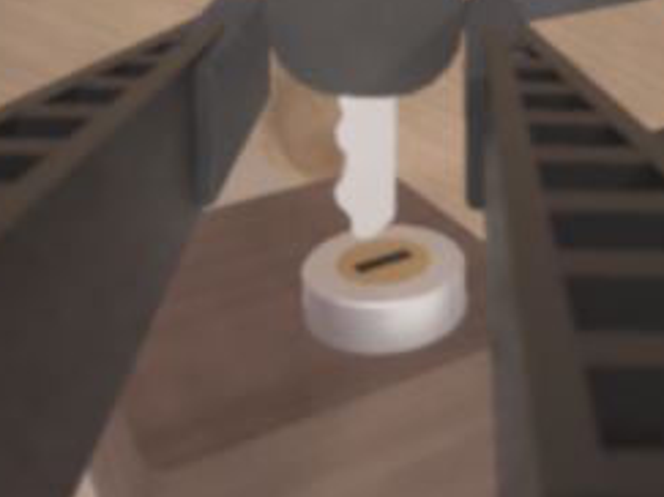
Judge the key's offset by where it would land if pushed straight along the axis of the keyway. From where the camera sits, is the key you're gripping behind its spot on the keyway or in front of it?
In front
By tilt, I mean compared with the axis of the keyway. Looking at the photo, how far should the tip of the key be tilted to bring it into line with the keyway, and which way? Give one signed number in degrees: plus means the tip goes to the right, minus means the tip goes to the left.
3°
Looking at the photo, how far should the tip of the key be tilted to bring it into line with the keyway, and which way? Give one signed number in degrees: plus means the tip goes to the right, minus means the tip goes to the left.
3°
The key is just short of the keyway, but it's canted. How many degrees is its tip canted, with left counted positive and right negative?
+3°
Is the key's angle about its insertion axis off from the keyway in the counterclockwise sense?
No.
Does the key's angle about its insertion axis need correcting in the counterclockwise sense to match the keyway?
Yes.
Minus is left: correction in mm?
3 mm
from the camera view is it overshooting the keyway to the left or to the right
to the left
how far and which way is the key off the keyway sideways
3 mm left
